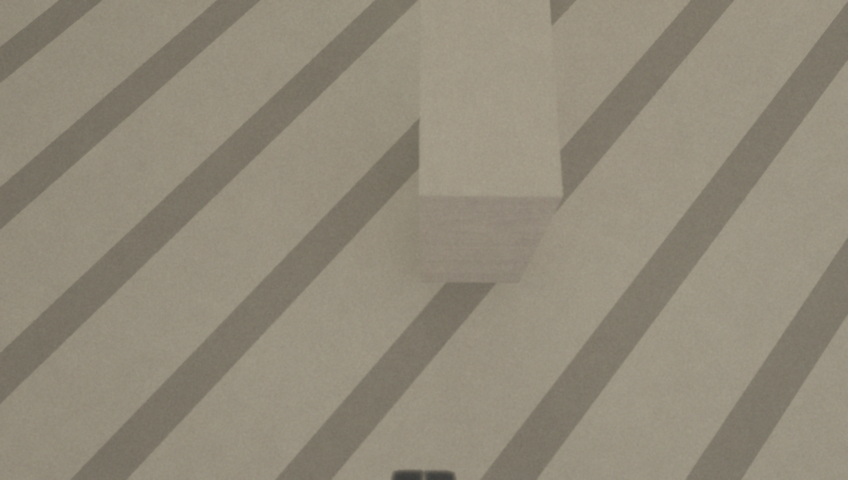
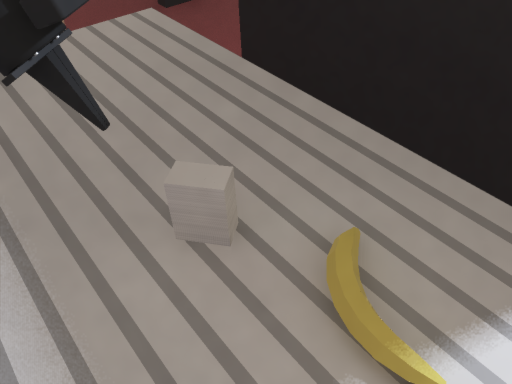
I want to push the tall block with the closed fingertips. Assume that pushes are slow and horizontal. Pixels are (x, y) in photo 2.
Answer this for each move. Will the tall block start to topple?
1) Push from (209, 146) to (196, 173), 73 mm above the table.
Yes.
